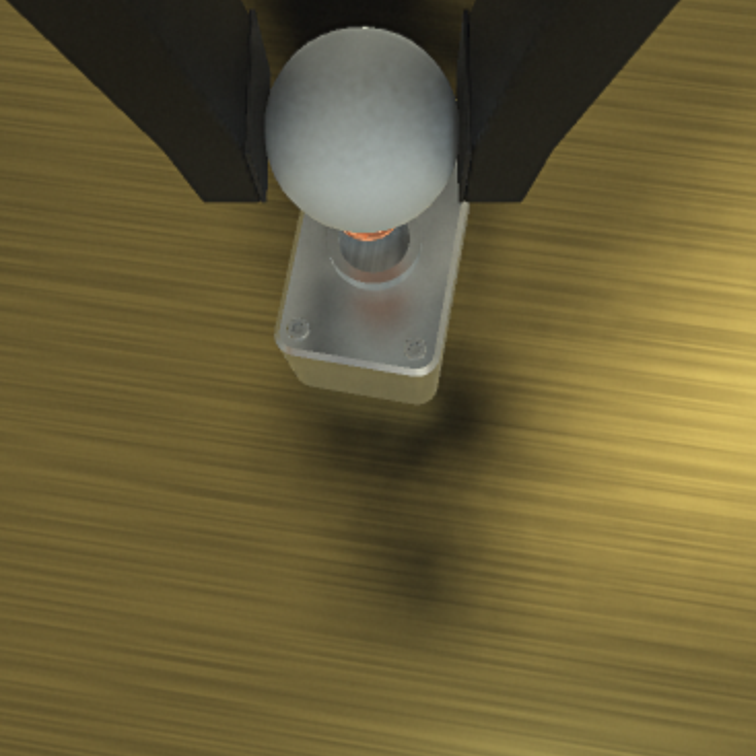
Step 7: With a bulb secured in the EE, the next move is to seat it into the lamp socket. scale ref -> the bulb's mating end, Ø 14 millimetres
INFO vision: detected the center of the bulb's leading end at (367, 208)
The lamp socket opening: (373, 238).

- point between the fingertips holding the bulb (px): (363, 137)
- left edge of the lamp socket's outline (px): (338, 243)
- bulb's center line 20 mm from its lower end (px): (364, 165)
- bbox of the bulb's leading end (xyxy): [332, 175, 402, 241]
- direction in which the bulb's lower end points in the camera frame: [-0.01, 0.14, 0.99]
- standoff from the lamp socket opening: 19.6 mm
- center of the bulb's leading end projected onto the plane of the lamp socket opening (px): (372, 245)
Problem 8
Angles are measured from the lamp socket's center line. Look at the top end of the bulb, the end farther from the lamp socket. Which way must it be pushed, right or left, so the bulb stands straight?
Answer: Left
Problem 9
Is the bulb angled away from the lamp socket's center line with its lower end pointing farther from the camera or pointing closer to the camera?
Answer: farther
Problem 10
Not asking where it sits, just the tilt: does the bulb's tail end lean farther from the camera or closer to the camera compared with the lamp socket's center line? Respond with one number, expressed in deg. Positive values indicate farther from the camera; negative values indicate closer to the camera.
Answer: -3.1
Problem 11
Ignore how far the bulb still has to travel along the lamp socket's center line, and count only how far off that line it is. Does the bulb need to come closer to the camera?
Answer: No.
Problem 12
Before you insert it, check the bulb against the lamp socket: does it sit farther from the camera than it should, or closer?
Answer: Closer
